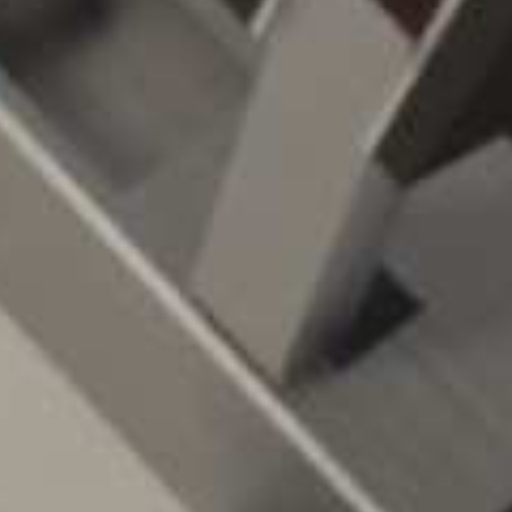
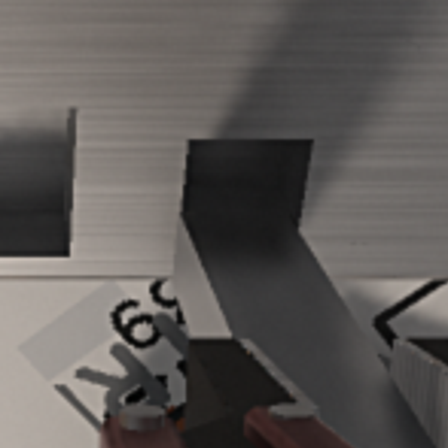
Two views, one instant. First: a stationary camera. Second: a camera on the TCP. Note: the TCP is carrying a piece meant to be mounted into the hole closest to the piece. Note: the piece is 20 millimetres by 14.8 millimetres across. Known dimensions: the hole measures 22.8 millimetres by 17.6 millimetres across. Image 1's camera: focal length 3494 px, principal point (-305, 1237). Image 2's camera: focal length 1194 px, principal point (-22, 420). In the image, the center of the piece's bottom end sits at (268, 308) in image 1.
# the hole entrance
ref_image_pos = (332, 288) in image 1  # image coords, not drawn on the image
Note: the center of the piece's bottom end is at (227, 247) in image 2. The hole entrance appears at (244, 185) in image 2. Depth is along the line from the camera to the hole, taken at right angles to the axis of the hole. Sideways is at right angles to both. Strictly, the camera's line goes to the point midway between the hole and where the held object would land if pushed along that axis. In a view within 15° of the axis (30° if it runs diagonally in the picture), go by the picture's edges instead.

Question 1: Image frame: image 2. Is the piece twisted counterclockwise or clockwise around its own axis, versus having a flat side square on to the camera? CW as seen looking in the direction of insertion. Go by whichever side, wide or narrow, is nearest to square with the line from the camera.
clockwise
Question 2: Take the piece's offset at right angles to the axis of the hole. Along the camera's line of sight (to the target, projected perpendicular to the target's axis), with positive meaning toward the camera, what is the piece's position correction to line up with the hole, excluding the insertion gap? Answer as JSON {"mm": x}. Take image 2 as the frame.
{"mm": 9}
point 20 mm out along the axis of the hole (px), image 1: (357, 216)
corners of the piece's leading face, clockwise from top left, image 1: (187, 287), (262, 233), (350, 328), (275, 383)
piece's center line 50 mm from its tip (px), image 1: (343, 114)
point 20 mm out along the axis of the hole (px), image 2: (266, 230)
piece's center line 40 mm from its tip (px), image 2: (276, 347)
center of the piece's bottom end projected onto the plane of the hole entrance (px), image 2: (225, 240)
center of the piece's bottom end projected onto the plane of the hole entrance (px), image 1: (265, 319)
